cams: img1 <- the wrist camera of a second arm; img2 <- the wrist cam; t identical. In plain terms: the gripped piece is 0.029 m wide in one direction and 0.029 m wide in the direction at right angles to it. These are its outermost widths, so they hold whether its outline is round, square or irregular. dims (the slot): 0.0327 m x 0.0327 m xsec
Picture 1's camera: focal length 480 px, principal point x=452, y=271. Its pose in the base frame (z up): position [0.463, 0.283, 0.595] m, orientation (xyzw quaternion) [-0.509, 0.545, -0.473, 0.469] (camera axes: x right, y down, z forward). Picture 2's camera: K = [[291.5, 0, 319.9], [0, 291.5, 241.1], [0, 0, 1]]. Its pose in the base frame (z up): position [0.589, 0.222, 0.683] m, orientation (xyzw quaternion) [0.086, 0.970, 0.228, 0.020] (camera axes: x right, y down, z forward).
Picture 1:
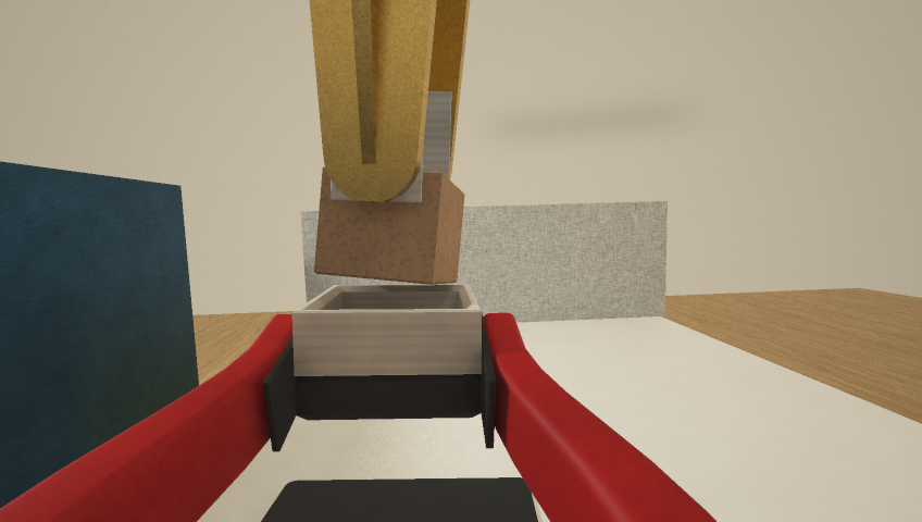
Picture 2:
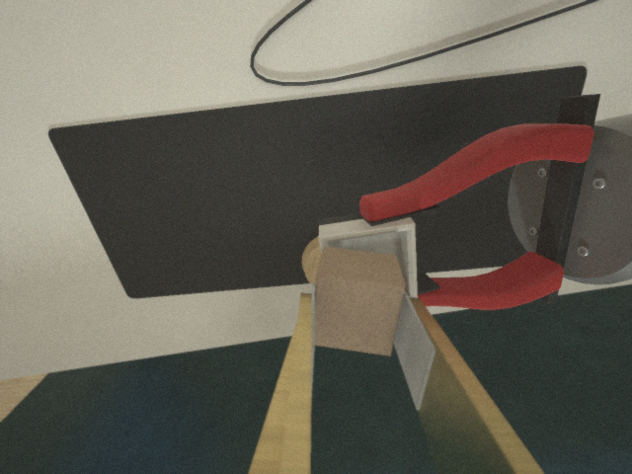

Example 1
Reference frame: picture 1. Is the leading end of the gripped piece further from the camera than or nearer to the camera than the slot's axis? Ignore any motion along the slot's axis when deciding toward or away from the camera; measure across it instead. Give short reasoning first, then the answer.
Picture 1: leading end at x=391, y=278, slot at x=395, y=295
Picture 2: leading end at x=355, y=281, slot at x=370, y=272
Let g be the gap along the axis, d the offset away from picture 1's camera, and s the offset to the right in picture 1
s ≈ -0.8 mm
In picture 1 it looks 4.4 mm out along the axis: 0.99 g + 0.16 d = 4.4
In picture 2 it looks -7.3 mm across the axis (right is positive): -1.0 d + 0.06 s = -7.3
Solving: g = 3.3 mm, d = 7.3 mm
Answer: further

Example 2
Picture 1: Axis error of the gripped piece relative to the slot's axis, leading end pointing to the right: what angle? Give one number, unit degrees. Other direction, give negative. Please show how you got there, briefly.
Leading end at x=391, y=278
10 mm back along its center line: x=395, y=240
If it were straight, that would be at x=391, y=240
The difference has a component of 3.9 px to the right
At about 3.89 px/mm, that's 3.9 / 3.89 = 1.0 mm
Its back end leans asin(1.0 / 10) = 6° that way, so its leading end points to the left
Answer: -6

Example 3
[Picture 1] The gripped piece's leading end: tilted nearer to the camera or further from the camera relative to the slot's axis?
nearer

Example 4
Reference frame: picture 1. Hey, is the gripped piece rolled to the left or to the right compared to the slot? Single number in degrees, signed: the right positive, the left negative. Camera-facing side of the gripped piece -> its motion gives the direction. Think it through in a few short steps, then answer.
Across its leading end, its midline runs from x=341, y=274 to x=444, y=283
Matched to the slot, that would run from x=337, y=274 to x=445, y=283
So it's rolled about 14° to the left
Answer: -14

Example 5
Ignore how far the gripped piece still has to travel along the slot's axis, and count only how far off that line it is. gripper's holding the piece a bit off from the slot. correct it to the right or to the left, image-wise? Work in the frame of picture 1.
to the right

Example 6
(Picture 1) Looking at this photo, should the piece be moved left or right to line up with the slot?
It should be moved right.
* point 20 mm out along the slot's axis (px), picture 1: x=394, y=213
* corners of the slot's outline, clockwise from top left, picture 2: x=327, y=243, x=407, y=232, x=410, y=298, x=338, y=307
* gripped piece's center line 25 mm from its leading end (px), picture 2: x=354, y=316
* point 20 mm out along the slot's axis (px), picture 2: x=379, y=300
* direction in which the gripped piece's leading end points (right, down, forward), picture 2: [0.12, -0.35, 0.93]
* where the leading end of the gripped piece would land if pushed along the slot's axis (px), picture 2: x=354, y=277
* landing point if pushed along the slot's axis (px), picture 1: x=392, y=291
